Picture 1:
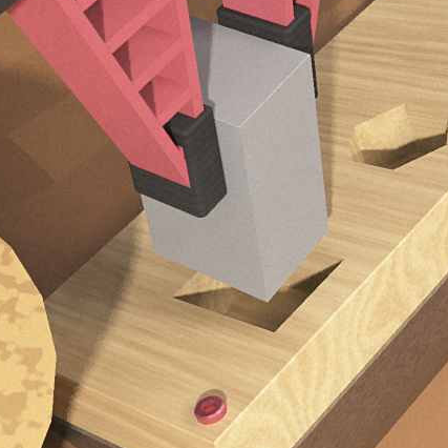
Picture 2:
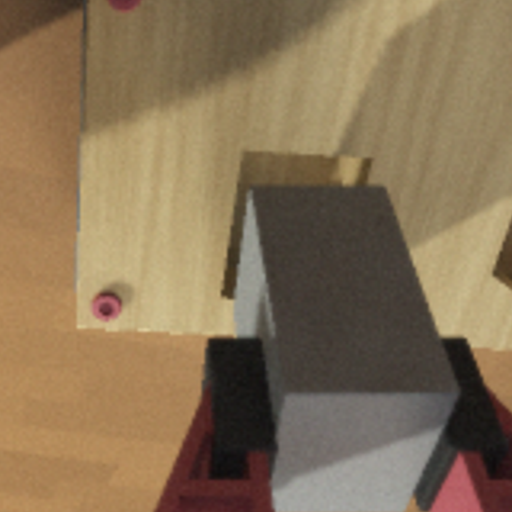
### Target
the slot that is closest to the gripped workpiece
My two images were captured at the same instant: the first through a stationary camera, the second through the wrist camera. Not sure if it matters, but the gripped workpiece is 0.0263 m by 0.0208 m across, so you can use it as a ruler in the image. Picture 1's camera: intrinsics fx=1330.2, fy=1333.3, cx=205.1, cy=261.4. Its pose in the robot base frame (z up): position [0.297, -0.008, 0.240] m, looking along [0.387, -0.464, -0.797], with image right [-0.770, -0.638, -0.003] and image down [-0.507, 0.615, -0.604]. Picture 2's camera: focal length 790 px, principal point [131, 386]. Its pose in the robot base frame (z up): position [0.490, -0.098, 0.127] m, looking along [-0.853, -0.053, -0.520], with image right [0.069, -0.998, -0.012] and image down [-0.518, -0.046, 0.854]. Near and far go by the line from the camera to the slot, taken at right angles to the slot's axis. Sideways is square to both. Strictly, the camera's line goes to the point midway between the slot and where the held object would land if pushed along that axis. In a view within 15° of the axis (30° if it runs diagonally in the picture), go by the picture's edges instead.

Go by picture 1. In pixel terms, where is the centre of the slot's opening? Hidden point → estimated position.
[256, 278]
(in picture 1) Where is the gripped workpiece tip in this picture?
[241, 242]
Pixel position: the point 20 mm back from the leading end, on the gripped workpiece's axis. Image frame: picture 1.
[228, 164]
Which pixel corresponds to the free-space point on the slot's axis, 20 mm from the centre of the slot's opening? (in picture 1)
[225, 197]
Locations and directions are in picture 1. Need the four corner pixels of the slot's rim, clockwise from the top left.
[171, 297], [241, 229], [344, 258], [274, 332]
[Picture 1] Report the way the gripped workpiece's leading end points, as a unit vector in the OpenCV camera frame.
[0.14, 0.68, 0.72]
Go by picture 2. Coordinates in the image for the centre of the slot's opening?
[292, 231]
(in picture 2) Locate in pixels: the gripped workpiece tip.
[303, 252]
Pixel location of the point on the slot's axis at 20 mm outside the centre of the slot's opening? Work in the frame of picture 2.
[316, 285]
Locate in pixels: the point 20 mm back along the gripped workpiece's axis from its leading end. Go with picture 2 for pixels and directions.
[322, 338]
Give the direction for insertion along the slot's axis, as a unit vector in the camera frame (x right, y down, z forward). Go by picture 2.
[-0.02, -0.57, 0.82]
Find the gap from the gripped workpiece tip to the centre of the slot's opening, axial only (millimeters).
9
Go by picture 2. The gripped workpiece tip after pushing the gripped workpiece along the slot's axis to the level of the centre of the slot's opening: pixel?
[293, 229]
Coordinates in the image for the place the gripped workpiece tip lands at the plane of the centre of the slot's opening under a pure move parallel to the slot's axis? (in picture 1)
[255, 277]
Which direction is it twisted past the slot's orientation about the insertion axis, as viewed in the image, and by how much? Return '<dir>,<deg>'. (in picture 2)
counterclockwise,4
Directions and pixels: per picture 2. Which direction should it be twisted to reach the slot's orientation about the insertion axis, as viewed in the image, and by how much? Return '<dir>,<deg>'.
clockwise,4
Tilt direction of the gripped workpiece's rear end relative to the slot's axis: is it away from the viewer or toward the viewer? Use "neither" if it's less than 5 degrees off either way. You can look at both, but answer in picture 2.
away
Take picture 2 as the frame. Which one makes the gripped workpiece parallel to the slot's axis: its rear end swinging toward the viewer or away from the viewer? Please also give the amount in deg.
12 degrees toward
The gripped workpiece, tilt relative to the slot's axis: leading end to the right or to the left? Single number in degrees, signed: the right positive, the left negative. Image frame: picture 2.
7
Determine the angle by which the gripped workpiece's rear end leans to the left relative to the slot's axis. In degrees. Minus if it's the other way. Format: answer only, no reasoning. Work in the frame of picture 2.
7
